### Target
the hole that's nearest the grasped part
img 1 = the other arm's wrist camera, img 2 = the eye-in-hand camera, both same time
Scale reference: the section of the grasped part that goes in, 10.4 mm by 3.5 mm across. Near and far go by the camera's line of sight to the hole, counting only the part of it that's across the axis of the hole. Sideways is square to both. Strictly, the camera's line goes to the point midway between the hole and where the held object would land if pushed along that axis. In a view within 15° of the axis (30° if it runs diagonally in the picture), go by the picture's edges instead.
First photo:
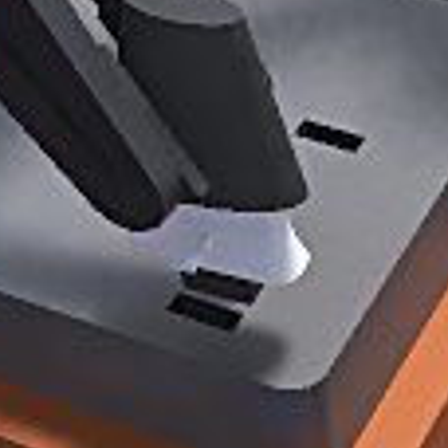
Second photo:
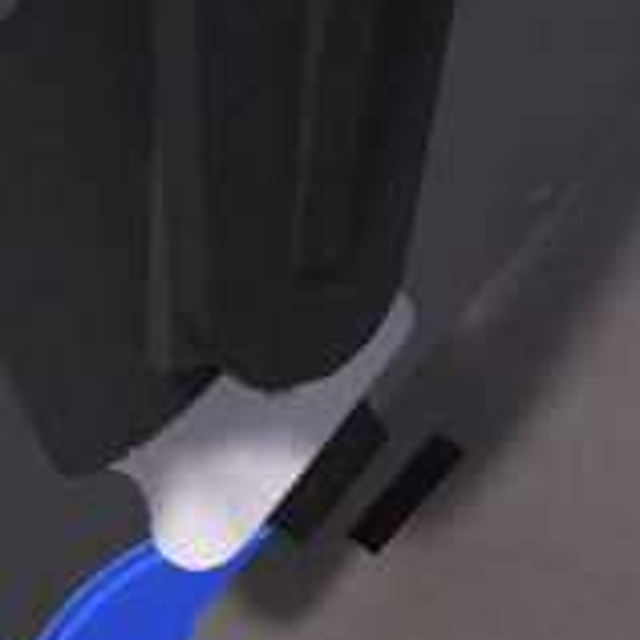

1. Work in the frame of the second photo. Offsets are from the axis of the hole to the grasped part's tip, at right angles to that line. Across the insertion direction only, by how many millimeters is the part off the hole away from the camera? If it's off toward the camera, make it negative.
-0.8 mm
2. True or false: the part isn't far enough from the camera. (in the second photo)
True
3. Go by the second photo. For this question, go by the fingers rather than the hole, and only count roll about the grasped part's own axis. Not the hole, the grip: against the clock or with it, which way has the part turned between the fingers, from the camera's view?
against
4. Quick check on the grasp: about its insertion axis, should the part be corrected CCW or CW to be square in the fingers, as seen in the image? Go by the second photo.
CW
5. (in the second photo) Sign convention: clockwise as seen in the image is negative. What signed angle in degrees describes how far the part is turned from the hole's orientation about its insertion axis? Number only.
5
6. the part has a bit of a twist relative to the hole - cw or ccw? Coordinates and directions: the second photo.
ccw
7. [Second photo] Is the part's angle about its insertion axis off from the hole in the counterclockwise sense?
Yes.
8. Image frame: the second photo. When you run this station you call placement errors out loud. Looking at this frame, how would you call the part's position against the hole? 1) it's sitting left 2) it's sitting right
1
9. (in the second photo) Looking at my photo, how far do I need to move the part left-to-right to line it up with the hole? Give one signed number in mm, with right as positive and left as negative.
+3.9 mm
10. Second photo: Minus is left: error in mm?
-3.9 mm
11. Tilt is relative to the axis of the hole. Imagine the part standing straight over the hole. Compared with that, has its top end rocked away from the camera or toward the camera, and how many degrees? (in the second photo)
Toward the camera, 2 degrees.
